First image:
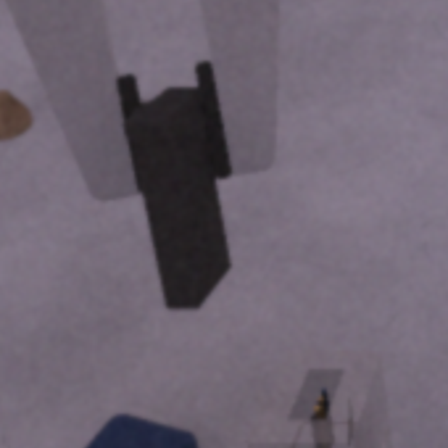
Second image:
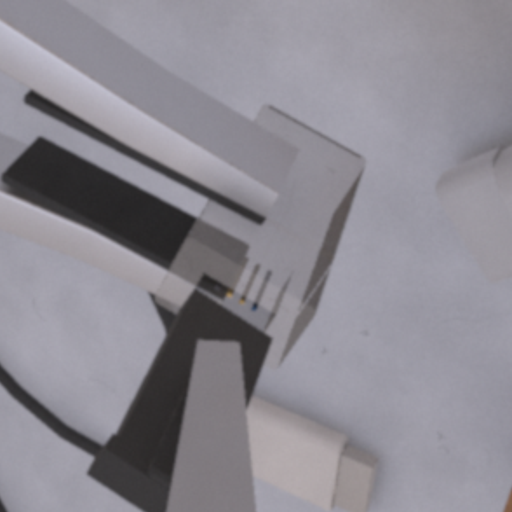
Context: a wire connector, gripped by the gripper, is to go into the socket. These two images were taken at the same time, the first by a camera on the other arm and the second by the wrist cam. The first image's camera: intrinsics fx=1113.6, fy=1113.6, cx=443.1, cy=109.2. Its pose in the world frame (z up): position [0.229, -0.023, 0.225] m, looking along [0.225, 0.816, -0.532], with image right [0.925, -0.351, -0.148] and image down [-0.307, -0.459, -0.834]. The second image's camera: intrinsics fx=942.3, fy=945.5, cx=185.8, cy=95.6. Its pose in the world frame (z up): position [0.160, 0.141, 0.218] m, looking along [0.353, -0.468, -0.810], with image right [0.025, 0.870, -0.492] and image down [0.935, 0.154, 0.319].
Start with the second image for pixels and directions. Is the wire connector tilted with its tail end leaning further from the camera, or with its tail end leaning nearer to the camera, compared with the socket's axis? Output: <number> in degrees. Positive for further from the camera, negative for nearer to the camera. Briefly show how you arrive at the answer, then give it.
If it were straight, the wire connector would be seen about 44° from end-on
It's seen about 44° from end-on
Its tail end leans 44 - 44 = 0°
=> 0

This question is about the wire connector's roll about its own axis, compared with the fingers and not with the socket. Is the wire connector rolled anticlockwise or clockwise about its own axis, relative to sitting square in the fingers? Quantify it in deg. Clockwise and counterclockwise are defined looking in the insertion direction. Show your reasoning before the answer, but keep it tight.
Across its leading end, its midline runs from (187, 297) to (264, 347)
Square in the fingers, that would run from (182, 311) to (270, 333)
So it's rolled about 26° clockwise
=> Clockwise, 26°

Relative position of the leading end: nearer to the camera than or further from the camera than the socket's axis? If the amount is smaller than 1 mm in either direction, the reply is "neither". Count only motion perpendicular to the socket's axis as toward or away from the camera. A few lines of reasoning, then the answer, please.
The second image: leading end at (226, 322), socket at (232, 305)
The first image: leading end at (200, 289), socket at (316, 393)
Let g be the gap along the axis, d the offset away from the second image's camera, and s the offset to the right in the second image
s ≈ 0.2 mm
In the second image it looks 2.1 mm out along the axis: 0.68 g + 0.73 d = 2.1
In the first image it looks 16.2 mm out along the axis: 0.83 g - 0.14 d + 0.54 s = 16.2
Solving: g = 17.2 mm, d = -13.1 mm
=> Nearer

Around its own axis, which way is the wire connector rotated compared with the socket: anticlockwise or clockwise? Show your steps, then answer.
Across its leading end, its midline runs from (187, 297) to (264, 347)
Matched to the socket, that would run from (186, 299) to (266, 345)
So it's rolled about 4° clockwise
=> Clockwise

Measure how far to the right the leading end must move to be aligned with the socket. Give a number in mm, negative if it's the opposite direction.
-0.2
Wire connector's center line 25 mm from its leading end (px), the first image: (165, 111)
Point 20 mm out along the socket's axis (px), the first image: (295, 264)
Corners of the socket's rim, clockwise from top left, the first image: (309, 368), (345, 368), (325, 420), (286, 420)
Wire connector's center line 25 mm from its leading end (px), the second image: (152, 488)
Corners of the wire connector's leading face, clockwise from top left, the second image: (195, 286), (273, 336), (256, 357), (179, 308)
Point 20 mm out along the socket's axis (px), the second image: (186, 406)
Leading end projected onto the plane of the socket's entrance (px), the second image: (263, 240)
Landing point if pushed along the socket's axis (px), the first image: (222, 398)

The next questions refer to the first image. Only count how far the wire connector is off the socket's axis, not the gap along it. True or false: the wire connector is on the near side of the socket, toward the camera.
False

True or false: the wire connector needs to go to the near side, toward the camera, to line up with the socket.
True

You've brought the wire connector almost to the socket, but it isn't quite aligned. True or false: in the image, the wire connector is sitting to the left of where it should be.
True

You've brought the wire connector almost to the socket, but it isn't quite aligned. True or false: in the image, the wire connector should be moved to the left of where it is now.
False
